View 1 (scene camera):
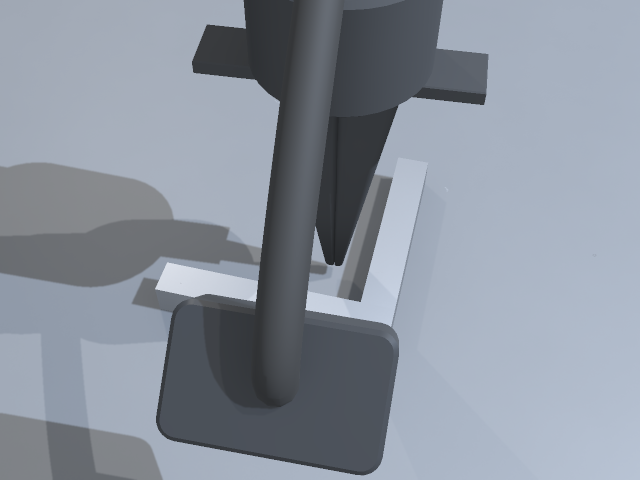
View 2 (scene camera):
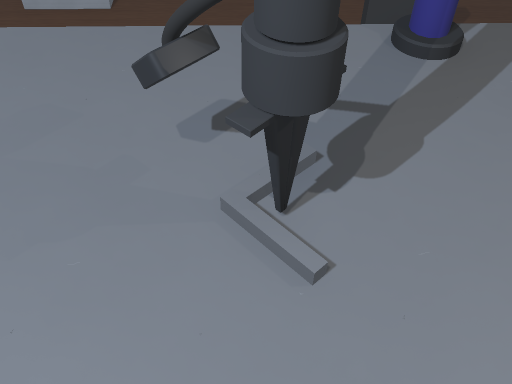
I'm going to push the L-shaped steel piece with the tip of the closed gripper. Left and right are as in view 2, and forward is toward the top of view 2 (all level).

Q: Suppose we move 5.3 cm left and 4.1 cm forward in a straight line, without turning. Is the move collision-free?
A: No.
